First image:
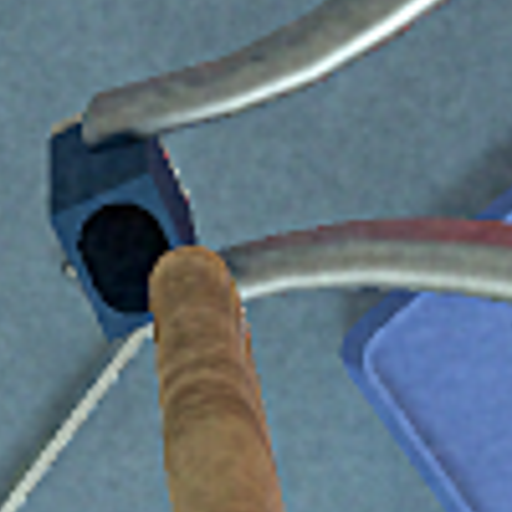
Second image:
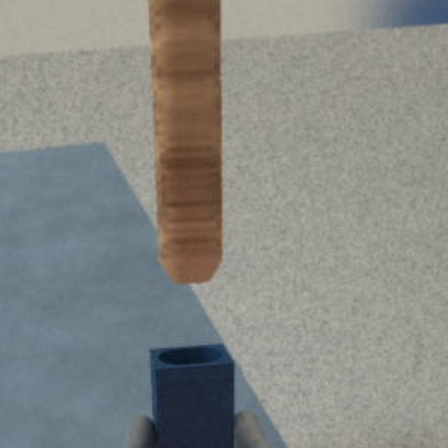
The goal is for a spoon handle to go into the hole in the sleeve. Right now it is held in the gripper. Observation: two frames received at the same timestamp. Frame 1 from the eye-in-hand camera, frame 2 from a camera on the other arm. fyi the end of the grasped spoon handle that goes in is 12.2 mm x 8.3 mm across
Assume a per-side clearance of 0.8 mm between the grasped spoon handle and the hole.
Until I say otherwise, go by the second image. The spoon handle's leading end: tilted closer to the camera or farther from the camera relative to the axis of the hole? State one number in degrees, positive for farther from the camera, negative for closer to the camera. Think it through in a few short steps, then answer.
If it were straight, the spoon handle would be seen about 77° from end-on
It's seen about 77° from end-on
Its back end leans 77 - 77 = 0°
Answer: 0
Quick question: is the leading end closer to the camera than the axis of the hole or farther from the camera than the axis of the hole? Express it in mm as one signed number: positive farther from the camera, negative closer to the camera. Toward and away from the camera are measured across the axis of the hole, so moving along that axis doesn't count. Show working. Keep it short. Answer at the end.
The second image: leading end at (191, 280), hole at (190, 355)
The first image: leading end at (196, 288), hole at (128, 259)
Let g be the gap along the axis, d the offset away from the second image's camera, and s the offset to the right in the second image
s ≈ 0.5 mm
In the second image it looks 14.4 mm out along the axis: 0.94 g + 0.34 d = 14.4
In the first image it looks 6.8 mm across the axis (right is positive): -0.98 d - 0.19 s = 6.8
Solving: g = 17.9 mm, d = -7.0 mm
Answer: -7.0
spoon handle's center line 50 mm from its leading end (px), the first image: (223, 479)
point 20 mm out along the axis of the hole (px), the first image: (134, 317)
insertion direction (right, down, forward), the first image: [-0.03, -0.40, 0.92]
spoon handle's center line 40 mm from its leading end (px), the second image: (185, 50)
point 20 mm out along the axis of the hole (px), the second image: (188, 262)
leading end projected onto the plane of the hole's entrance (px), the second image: (193, 367)
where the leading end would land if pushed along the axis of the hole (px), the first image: (187, 237)
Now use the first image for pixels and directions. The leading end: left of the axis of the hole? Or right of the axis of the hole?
right
